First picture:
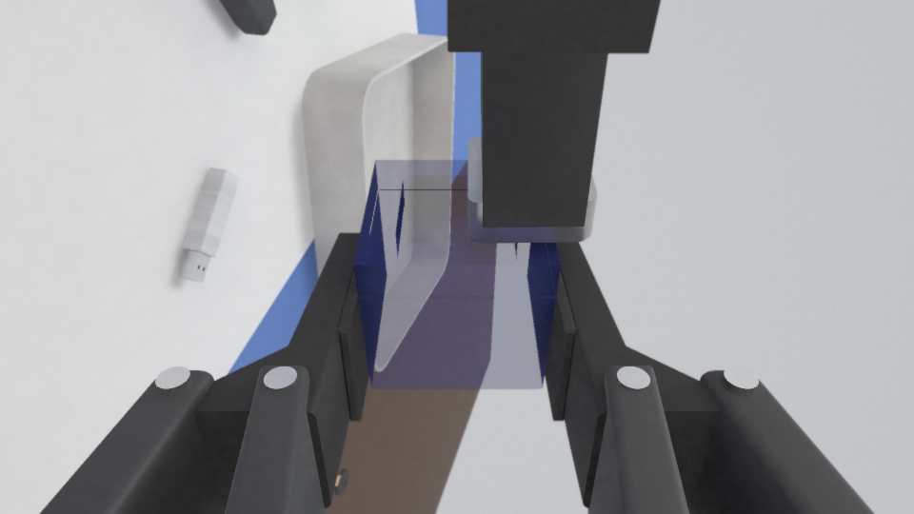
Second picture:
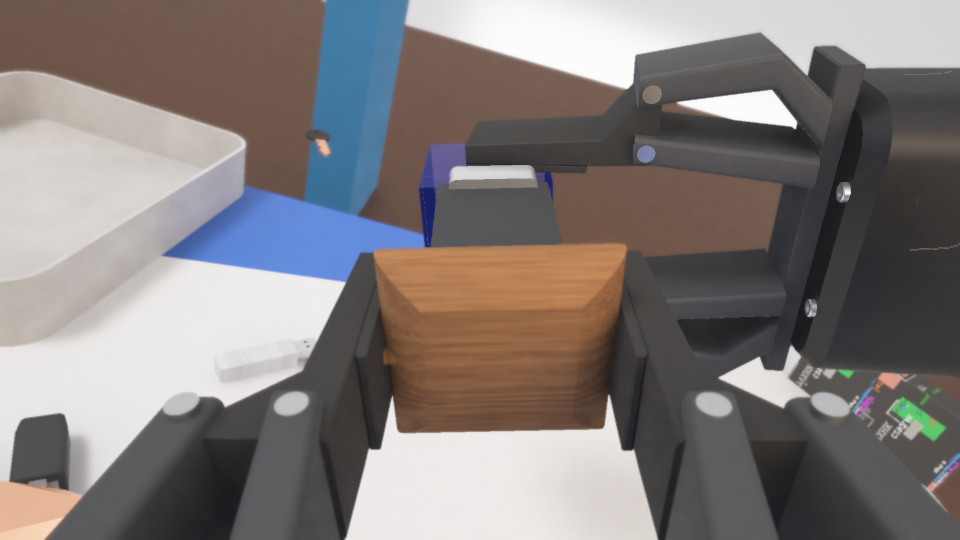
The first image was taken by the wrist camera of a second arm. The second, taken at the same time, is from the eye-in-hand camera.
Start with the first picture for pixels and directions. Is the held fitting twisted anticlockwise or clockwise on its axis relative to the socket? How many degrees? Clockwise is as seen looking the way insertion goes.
Clockwise, 1°
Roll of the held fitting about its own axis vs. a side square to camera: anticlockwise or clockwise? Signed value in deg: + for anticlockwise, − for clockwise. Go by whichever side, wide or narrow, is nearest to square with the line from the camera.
6
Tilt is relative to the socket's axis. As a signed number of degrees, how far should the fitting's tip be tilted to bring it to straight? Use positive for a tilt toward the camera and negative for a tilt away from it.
+2°
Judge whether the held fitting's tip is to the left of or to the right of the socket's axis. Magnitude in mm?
Right, 13 mm
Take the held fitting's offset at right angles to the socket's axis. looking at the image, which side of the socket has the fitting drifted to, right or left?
right
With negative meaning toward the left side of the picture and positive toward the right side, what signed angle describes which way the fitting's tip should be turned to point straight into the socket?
-2°
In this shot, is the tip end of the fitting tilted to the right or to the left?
It's tilted to the right.
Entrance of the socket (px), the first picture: (456,206)
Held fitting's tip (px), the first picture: (526,207)
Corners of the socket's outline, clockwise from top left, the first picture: (403,175), (510,175), (519,241), (394,241)
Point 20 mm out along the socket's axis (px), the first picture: (456,109)
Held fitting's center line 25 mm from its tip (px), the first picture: (533,82)
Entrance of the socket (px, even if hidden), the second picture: (488,244)
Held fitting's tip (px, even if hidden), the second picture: (492,202)
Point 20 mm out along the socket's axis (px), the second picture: (487,283)
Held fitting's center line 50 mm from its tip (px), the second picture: (498,317)
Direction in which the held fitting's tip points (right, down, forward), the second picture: [-0.01, -0.54, 0.84]
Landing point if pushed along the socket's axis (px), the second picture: (492,201)
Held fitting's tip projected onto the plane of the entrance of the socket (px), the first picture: (526,211)
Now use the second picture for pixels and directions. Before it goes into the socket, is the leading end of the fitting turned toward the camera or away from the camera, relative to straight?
toward
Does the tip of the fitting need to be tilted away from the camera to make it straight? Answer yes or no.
yes
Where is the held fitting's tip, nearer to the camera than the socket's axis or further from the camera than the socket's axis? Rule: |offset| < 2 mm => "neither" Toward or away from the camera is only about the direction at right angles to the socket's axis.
Nearer
